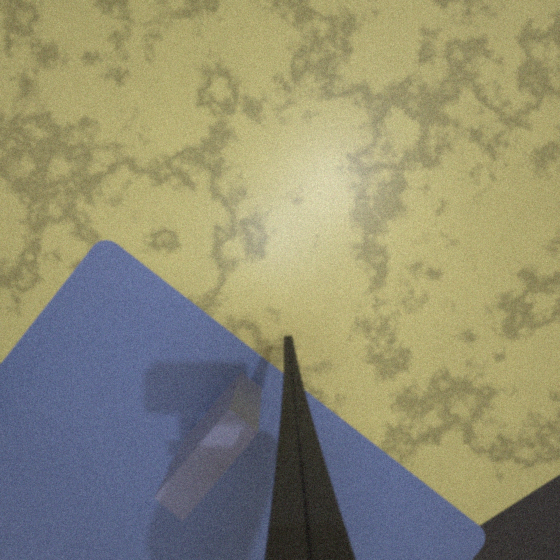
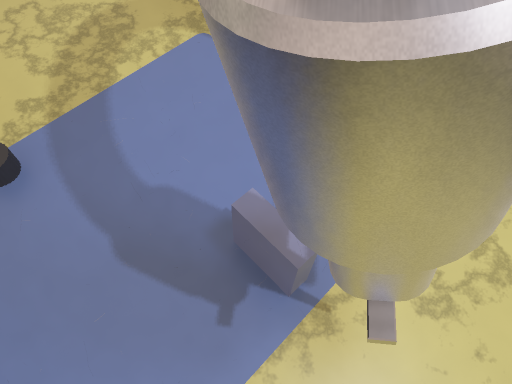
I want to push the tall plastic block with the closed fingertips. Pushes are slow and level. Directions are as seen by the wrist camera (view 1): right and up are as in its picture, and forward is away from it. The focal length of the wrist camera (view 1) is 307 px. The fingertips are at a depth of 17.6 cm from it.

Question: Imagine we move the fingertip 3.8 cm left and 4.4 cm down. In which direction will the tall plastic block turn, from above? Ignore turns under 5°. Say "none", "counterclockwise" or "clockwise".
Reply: counterclockwise

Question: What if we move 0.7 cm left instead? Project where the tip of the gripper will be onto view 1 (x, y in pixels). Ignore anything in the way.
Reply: (275, 338)

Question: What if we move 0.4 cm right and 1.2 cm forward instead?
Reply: (293, 334)

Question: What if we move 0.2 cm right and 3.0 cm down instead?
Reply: (291, 389)

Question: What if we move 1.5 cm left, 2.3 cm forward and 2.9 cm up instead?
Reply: (263, 286)
